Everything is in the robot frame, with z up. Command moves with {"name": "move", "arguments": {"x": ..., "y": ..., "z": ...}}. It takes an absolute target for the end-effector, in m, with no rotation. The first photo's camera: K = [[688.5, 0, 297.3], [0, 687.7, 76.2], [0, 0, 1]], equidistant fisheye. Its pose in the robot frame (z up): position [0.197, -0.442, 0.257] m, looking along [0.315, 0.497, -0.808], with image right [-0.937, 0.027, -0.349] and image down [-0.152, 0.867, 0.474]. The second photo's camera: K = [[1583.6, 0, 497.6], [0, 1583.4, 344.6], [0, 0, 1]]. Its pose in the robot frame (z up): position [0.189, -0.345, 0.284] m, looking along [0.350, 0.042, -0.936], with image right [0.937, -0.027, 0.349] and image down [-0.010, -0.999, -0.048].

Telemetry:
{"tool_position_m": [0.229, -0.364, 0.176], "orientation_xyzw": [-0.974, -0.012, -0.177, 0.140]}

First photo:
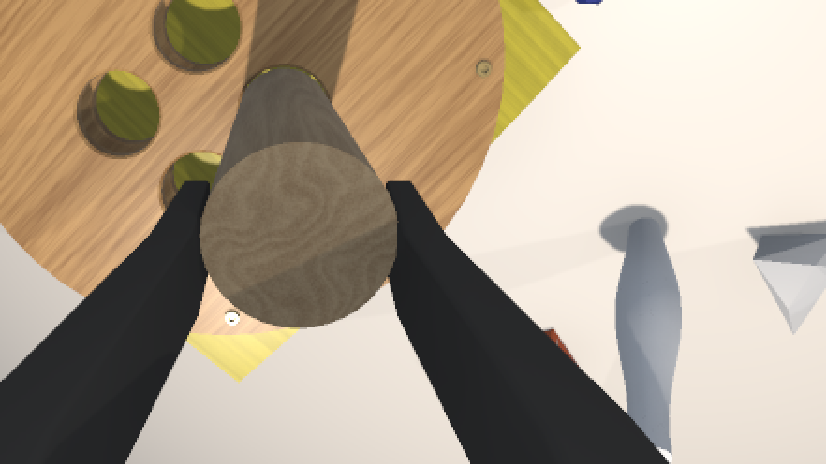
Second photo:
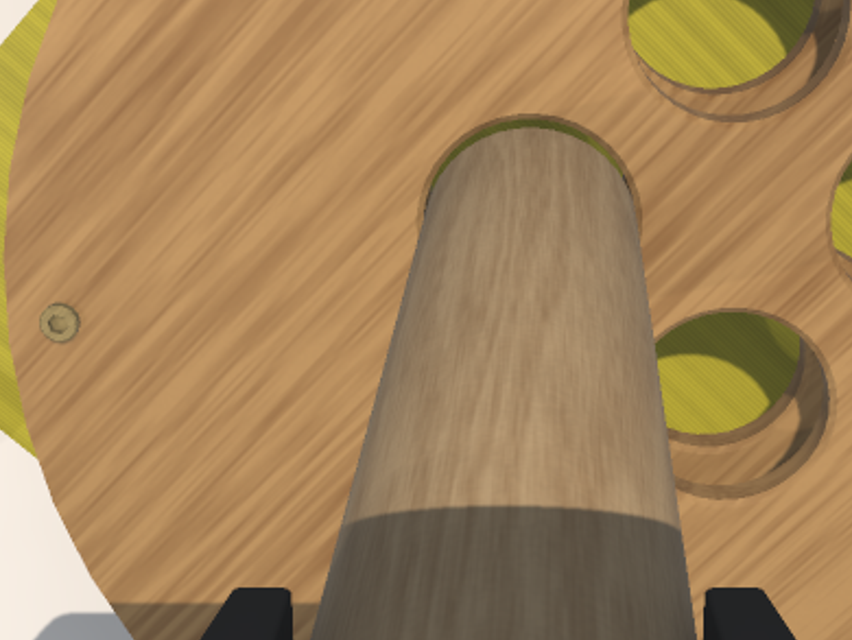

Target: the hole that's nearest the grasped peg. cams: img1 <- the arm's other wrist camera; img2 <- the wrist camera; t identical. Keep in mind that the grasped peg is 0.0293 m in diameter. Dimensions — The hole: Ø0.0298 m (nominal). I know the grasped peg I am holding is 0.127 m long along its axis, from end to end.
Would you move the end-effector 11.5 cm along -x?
{"name": "move", "arguments": {"x": 0.114, "y": -0.364, "z": 0.176}}
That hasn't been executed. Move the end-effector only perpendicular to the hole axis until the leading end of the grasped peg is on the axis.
{"name": "move", "arguments": {"x": 0.229, "y": -0.364, "z": 0.176}}
